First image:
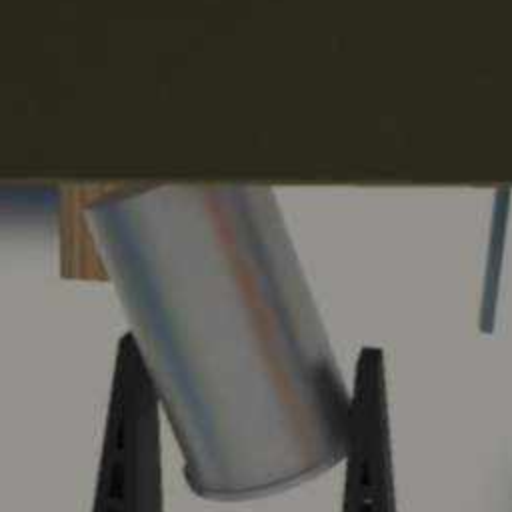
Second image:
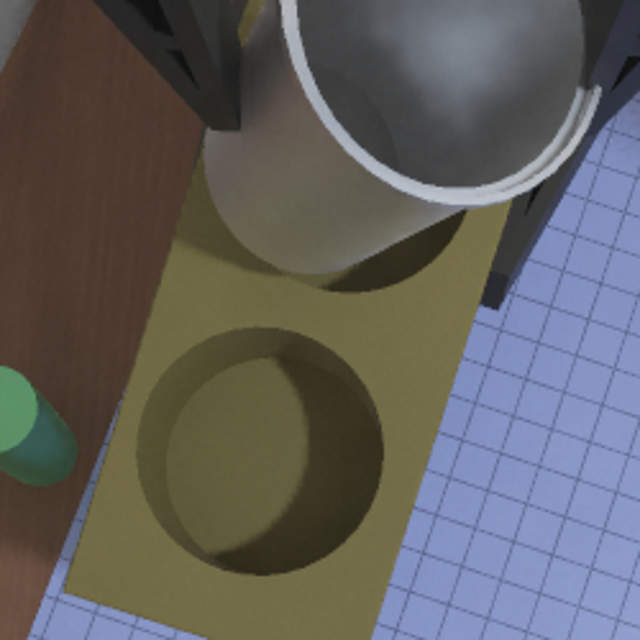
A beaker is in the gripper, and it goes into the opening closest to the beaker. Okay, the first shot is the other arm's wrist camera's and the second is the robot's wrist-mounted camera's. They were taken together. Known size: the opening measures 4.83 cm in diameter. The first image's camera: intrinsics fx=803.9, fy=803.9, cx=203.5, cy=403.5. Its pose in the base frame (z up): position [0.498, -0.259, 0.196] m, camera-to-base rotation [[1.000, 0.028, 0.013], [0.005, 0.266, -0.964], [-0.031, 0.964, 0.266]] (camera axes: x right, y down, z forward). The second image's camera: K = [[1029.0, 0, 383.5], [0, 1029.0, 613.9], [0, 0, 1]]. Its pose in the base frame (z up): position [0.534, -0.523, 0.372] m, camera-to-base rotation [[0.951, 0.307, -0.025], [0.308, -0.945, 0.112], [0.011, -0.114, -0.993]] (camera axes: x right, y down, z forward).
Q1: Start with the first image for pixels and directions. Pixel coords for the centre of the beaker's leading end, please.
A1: [167, 173]

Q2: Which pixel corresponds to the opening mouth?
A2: [195, 119]

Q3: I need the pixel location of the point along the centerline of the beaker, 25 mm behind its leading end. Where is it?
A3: [210, 285]

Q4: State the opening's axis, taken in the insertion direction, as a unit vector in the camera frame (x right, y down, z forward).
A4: [0.01, -0.92, -0.40]

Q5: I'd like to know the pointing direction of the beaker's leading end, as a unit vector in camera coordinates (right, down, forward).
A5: [-0.36, -0.86, -0.36]

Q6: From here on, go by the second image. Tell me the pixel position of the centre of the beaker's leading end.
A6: [306, 168]

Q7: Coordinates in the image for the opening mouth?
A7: [350, 167]

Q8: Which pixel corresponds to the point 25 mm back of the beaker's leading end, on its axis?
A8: [349, 124]

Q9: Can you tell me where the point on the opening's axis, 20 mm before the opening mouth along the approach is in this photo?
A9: [345, 120]

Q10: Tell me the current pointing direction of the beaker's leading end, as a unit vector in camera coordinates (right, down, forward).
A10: [-0.35, -0.12, 0.93]

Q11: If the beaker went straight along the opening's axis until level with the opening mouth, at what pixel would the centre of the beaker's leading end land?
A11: [311, 191]

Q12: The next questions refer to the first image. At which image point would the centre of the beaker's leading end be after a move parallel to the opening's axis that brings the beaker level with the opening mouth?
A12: [166, 116]

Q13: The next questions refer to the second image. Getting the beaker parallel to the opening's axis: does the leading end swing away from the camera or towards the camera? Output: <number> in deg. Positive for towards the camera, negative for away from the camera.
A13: 9

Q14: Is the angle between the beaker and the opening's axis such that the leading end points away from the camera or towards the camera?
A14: Away

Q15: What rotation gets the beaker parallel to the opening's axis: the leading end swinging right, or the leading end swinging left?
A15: Right

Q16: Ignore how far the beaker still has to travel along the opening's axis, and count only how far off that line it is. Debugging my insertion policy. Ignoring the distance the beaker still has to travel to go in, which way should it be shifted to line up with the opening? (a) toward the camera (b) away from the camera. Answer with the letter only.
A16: b
